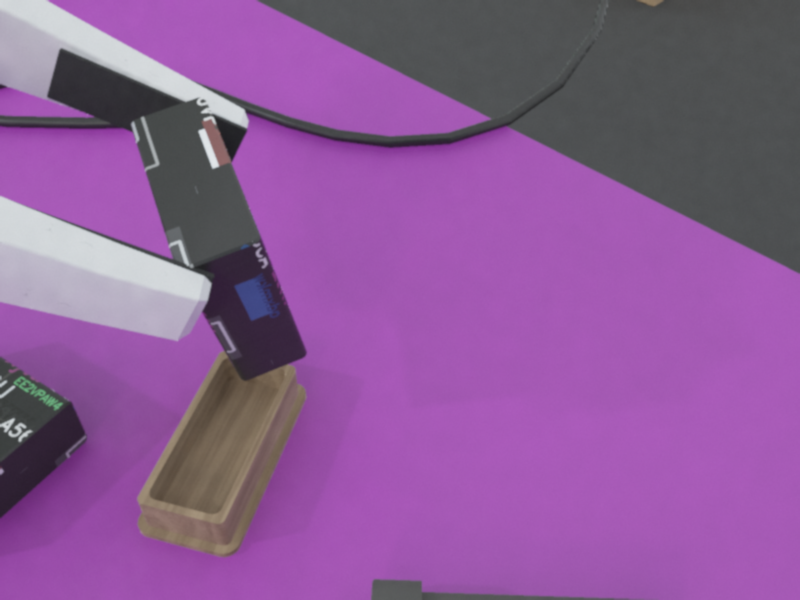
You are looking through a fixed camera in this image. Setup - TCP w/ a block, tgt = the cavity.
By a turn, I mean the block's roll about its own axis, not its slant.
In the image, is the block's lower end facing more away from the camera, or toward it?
Away
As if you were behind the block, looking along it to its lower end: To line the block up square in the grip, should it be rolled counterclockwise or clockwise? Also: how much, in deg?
21° clockwise
